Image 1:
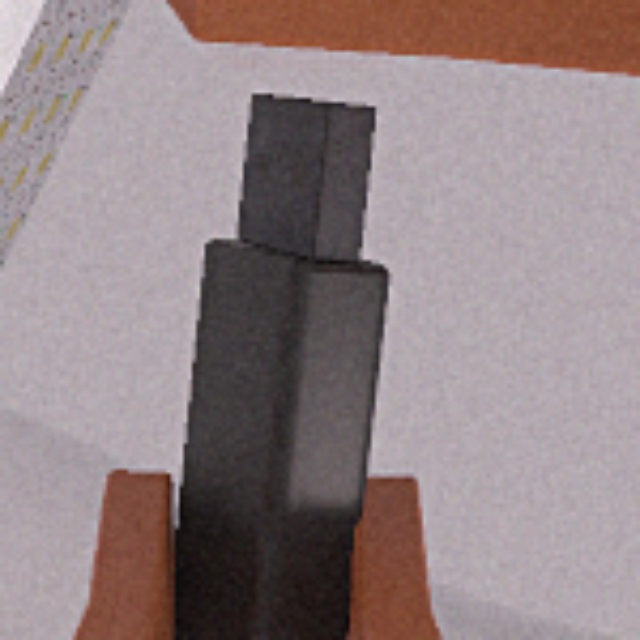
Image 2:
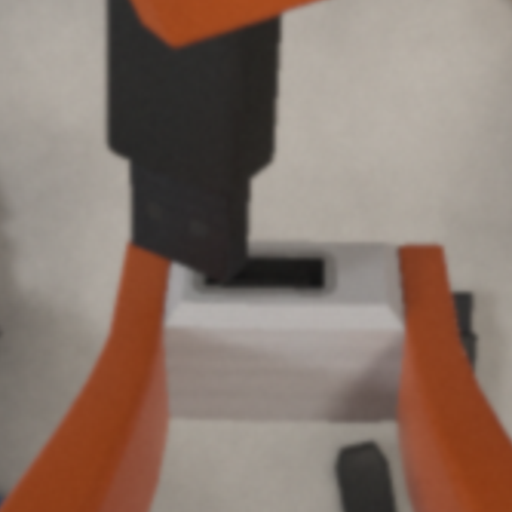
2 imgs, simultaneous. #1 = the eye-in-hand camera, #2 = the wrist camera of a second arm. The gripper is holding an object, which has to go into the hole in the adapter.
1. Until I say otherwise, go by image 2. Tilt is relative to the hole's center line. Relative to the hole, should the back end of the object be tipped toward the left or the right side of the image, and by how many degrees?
Toward the left side, 2 degrees
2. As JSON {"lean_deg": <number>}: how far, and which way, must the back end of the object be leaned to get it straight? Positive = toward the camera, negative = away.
{"lean_deg": 5}
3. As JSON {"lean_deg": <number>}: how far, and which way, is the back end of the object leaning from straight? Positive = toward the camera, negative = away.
{"lean_deg": -5}
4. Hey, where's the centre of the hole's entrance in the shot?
[264, 272]
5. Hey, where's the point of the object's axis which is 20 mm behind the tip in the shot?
[191, 85]
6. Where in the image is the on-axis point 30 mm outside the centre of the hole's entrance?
[265, 25]
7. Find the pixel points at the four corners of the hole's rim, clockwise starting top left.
[205, 255], [324, 257], [325, 289], [202, 287]
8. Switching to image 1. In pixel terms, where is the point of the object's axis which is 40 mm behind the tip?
[258, 593]
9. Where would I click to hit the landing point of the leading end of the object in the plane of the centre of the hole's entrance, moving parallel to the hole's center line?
[313, 61]
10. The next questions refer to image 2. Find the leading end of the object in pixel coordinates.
[188, 255]
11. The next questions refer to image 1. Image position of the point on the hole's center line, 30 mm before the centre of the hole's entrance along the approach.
[293, 462]
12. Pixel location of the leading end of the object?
[312, 99]
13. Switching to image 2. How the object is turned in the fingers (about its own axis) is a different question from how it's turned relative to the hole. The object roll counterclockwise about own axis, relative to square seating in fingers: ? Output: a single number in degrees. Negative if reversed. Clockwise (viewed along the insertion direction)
-30
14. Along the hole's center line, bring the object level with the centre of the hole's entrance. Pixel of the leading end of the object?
[189, 276]
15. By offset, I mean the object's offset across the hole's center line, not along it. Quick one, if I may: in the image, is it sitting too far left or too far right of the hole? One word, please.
left
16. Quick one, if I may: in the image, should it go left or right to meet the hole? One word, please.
right
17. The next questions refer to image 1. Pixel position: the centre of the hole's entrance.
[302, 64]
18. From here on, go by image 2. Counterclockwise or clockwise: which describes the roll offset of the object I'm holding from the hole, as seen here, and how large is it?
Clockwise, 30°.
